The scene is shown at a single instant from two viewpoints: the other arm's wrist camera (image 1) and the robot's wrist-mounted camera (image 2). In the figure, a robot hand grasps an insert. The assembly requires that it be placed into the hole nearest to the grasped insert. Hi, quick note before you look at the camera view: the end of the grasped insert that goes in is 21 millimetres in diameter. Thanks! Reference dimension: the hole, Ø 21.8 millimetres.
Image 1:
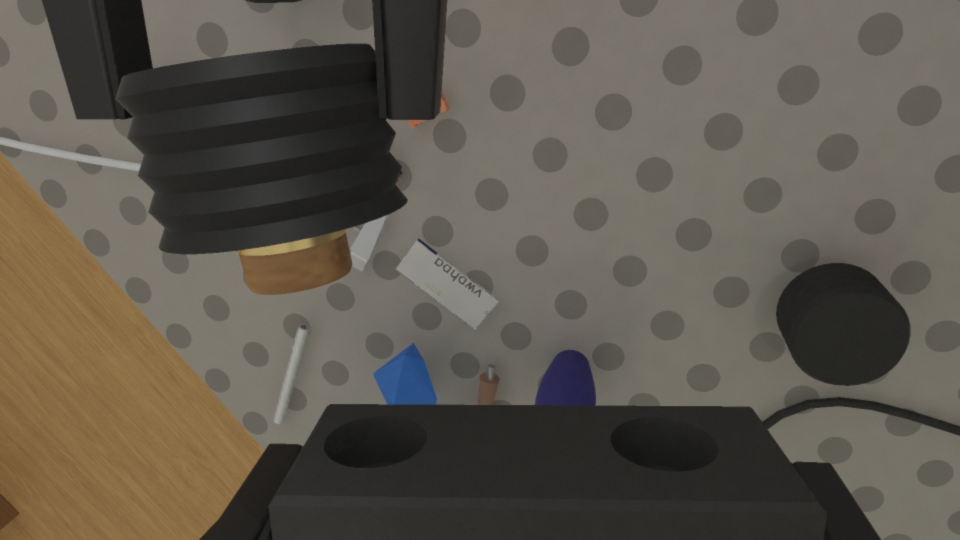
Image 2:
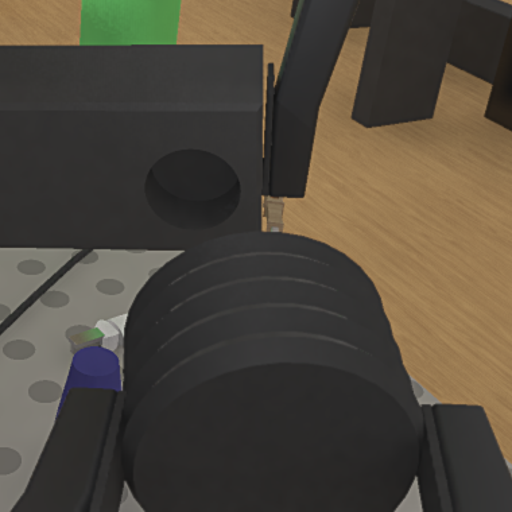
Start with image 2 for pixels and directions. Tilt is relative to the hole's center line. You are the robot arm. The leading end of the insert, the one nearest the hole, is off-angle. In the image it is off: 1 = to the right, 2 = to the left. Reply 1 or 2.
2

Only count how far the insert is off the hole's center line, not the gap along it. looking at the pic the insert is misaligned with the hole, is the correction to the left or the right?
to the left

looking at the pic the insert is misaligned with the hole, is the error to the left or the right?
to the right
